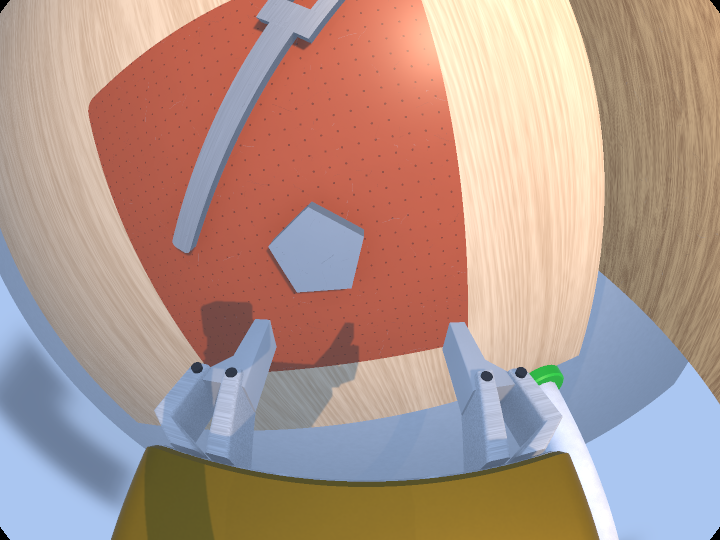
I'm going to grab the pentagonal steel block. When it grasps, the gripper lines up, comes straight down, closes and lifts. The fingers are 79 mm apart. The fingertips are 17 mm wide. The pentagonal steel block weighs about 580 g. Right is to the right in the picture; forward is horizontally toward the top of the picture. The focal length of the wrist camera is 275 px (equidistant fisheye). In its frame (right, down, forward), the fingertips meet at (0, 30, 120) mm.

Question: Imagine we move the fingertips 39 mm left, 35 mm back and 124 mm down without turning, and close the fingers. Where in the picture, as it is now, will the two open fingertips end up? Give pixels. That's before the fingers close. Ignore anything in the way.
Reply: (276, 269) and (362, 271)

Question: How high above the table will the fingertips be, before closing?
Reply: 9 mm

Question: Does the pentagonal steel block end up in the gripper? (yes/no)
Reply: yes

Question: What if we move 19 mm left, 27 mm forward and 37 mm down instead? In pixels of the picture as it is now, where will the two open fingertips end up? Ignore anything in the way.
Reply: (251, 247) and (401, 248)

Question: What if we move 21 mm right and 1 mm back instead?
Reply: (318, 338) and (486, 336)

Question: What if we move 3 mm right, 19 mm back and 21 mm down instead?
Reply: (295, 333) and (436, 335)

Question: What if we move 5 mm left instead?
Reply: (263, 333) and (435, 337)

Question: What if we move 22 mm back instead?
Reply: (281, 365) and (437, 367)

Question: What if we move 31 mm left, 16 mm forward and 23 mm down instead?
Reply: (225, 278) and (377, 281)

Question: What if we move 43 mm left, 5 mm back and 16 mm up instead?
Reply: (185, 356) and (350, 373)

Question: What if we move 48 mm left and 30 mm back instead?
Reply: (207, 366) and (342, 379)
